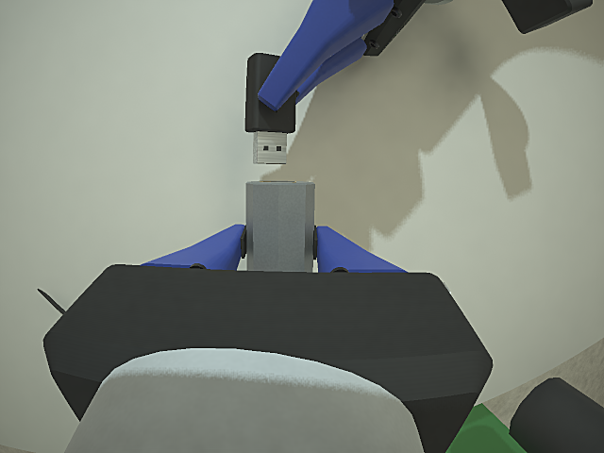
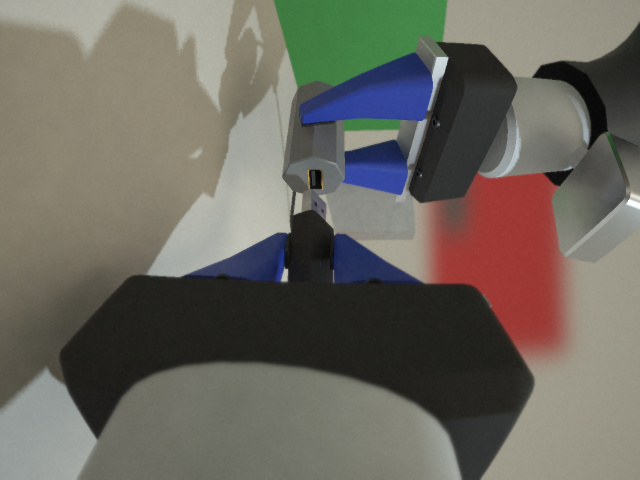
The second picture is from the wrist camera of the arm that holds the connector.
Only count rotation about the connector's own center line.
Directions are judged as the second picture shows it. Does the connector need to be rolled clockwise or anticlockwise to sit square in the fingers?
Clockwise
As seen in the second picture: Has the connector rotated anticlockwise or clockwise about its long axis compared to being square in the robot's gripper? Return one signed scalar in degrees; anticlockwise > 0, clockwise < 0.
29
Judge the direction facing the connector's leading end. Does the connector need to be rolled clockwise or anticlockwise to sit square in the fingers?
Anticlockwise
